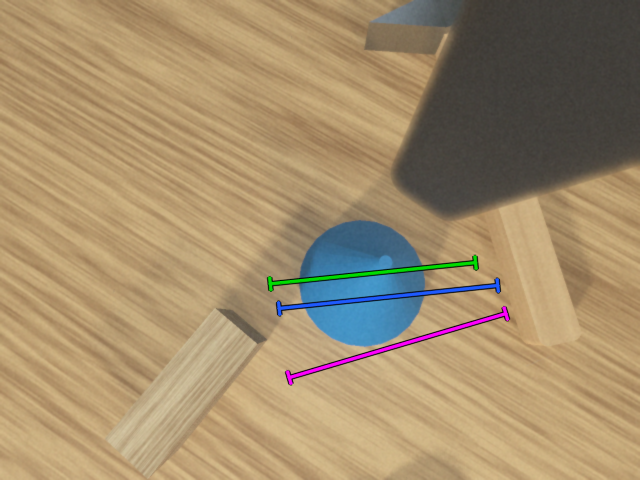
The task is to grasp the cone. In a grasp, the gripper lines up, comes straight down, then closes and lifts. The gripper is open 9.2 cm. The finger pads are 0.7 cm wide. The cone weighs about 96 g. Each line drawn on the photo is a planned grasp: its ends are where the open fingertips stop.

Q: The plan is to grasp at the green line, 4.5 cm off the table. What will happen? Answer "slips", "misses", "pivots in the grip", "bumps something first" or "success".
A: success
